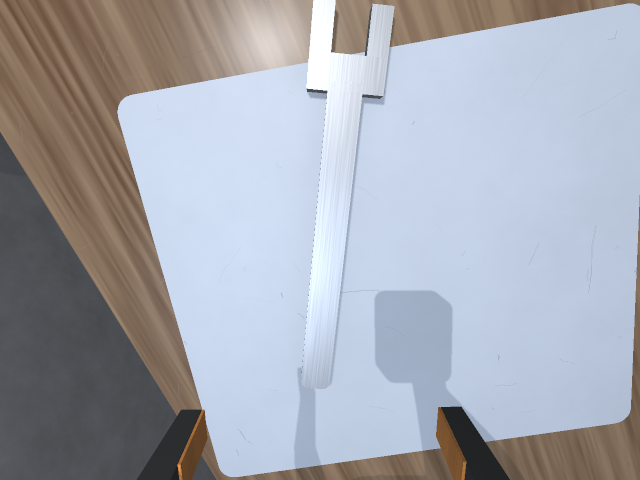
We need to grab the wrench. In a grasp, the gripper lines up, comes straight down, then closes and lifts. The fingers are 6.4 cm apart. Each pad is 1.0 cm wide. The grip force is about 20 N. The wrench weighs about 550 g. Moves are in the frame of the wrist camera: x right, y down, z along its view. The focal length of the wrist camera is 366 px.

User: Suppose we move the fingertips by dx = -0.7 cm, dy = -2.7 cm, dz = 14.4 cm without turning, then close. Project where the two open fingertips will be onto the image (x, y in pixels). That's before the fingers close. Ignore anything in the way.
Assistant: [262, 275] and [357, 274]

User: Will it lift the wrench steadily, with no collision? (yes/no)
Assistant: no

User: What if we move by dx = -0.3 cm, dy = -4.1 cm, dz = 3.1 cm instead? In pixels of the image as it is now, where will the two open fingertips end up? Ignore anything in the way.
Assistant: [223, 267] and [400, 265]

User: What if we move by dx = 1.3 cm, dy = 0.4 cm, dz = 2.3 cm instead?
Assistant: [265, 403] and [453, 401]

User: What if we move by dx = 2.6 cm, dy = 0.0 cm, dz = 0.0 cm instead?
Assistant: [301, 424] and [531, 421]

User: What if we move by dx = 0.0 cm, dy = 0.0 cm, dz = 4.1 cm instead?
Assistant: [239, 371] and [403, 369]

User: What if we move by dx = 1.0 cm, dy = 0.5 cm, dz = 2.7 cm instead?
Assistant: [258, 400] and [441, 398]

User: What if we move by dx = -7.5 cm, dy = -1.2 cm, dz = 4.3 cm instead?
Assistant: [50, 339] and [212, 337]
